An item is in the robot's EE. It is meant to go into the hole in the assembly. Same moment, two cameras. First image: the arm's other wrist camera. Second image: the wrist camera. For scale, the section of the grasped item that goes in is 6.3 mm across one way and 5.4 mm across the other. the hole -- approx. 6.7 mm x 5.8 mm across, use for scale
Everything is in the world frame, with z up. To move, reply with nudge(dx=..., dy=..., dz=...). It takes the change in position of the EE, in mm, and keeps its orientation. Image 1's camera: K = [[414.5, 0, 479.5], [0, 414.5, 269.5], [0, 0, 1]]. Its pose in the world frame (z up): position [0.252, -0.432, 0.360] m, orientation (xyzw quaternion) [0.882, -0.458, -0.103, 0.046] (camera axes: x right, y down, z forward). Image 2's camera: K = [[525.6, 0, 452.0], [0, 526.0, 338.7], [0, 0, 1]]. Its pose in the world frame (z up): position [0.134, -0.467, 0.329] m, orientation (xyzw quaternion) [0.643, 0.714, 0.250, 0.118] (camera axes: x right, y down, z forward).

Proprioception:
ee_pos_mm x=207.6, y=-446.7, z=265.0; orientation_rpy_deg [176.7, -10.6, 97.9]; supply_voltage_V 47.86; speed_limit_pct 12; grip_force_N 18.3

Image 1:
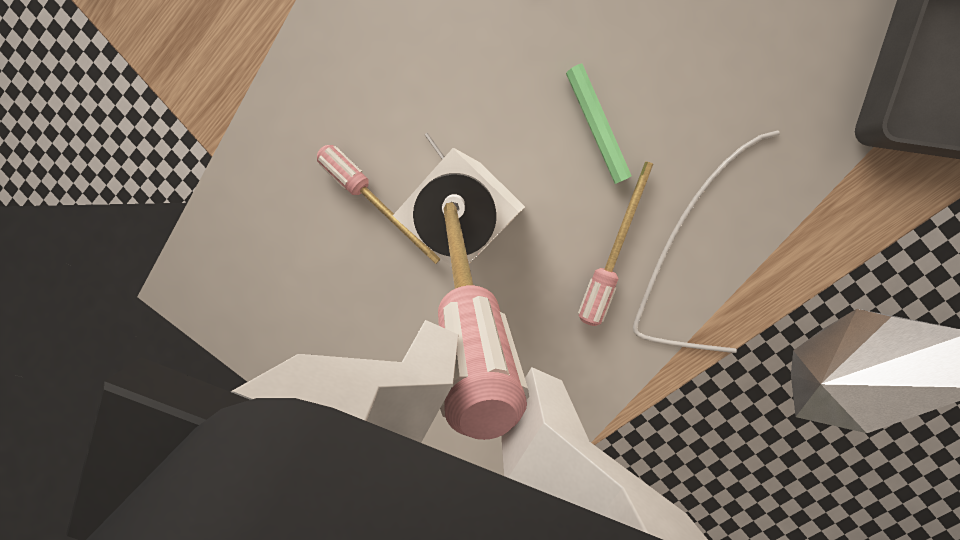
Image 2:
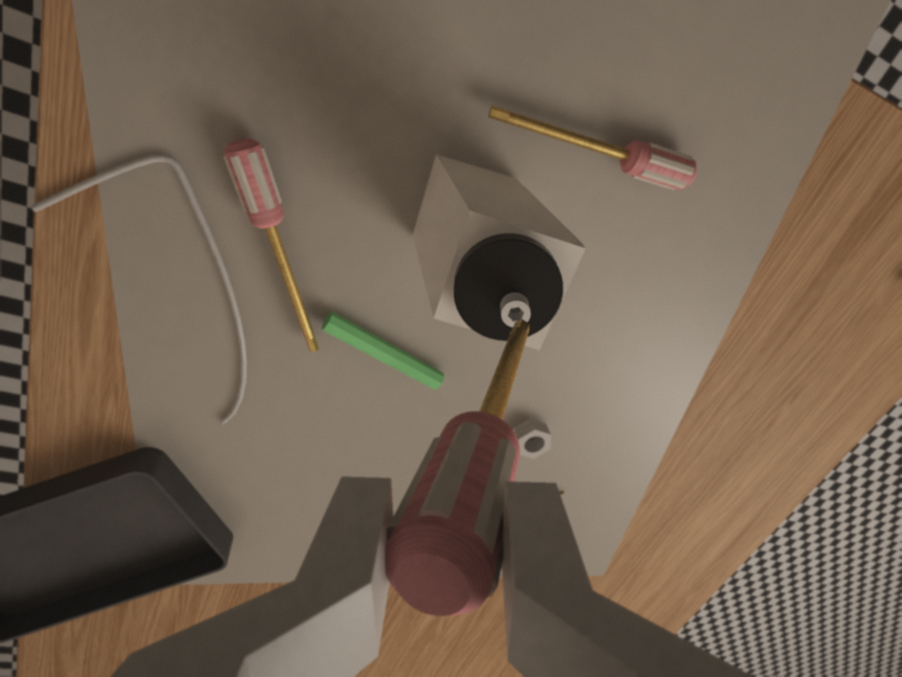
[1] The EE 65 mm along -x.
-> nudge(dx=-65.0, dy=0.0, dz=0.0)
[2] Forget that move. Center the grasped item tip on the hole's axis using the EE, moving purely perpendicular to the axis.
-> nudge(dx=-0.7, dy=-1.7, dz=-0.4)
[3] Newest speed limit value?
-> 12%
